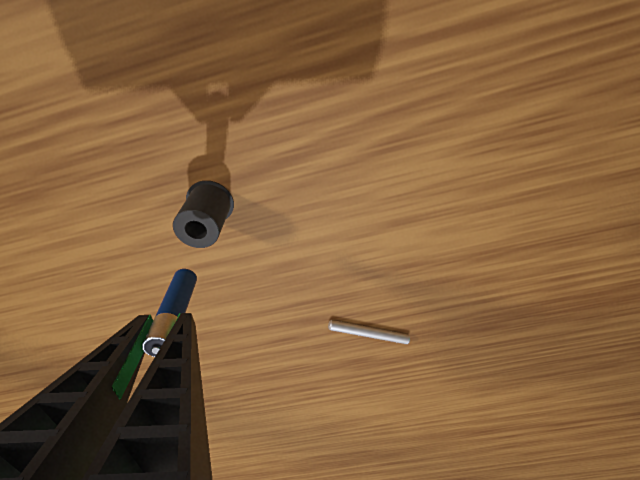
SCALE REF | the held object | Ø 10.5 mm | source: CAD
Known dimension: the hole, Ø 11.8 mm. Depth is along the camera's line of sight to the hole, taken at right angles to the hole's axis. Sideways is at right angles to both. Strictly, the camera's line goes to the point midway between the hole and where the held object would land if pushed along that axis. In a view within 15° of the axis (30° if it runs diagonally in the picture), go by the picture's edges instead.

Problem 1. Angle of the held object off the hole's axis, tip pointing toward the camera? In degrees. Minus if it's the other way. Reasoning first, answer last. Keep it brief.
Tip at [185, 277]
30 mm back along its center line: [168, 321]
If it were straight, that would be at [163, 325]
The difference has a component of 5.0 px toward the camera
At about 1.66 px/mm, that's 5.0 / 1.66 = 3.0 mm
Its tail end leans asin(3.0 / 30) = 6° that way, so its tip points away from the camera
Answer: -6
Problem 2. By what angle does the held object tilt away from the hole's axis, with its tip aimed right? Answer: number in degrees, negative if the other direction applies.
-2
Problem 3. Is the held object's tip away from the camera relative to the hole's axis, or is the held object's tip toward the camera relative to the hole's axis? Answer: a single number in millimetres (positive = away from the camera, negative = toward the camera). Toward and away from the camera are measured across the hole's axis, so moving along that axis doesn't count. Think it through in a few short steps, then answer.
Tip at [185, 277], hole at [195, 230]
Gap along the axis ≈ 31.9 mm
Pushed straight in, it lands at [203, 239]
Its miss has a component of 5.4 px away from the camera
Scale that way ≈ 1.47 px/mm
Offset = 5.4 / 1.47 = 3.7 mm
Answer: 3.7
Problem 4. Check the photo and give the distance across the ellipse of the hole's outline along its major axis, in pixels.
23 px
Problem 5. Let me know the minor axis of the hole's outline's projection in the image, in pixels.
17 px
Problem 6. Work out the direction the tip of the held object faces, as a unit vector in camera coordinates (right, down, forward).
[-0.10, -0.52, 0.85]
